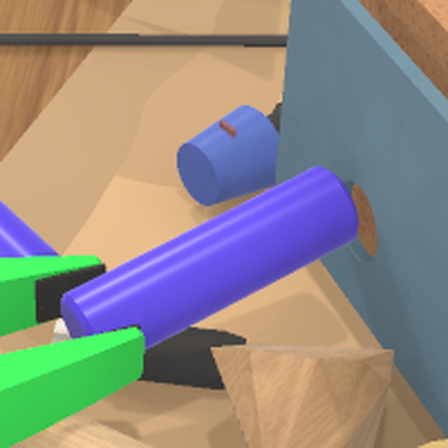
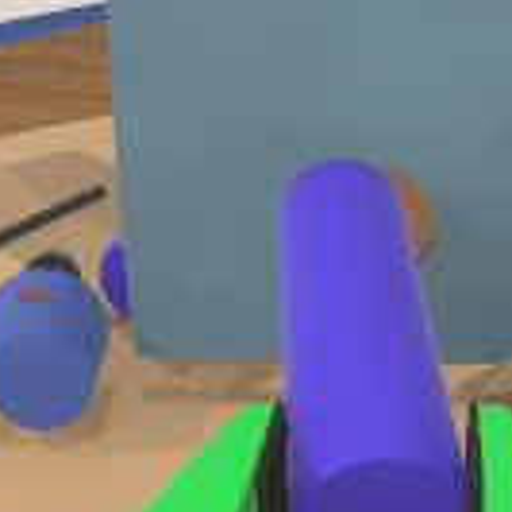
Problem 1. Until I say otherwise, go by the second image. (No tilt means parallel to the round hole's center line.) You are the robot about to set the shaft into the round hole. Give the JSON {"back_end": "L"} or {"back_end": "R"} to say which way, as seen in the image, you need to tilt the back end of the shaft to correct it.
{"back_end": "L"}
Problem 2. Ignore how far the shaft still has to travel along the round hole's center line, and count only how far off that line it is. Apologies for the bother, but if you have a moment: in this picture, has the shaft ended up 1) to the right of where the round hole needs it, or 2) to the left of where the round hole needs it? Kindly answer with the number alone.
2
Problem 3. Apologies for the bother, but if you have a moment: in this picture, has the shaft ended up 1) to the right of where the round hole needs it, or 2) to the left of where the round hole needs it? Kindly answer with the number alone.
2
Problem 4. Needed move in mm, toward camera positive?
-2.2 mm
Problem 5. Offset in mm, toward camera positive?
2.2 mm
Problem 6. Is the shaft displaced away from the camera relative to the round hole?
No
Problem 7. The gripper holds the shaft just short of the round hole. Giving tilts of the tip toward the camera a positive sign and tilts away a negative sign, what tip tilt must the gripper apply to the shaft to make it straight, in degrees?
-8°
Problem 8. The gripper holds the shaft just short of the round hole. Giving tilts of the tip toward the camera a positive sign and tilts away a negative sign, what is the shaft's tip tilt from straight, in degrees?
+8°
